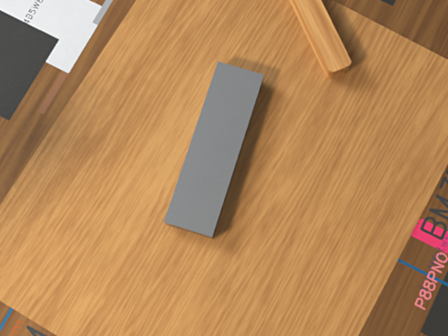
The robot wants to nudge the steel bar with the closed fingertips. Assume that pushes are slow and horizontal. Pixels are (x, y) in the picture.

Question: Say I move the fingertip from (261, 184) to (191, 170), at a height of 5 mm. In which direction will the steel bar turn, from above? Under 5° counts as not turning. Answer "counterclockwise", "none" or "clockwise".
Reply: clockwise
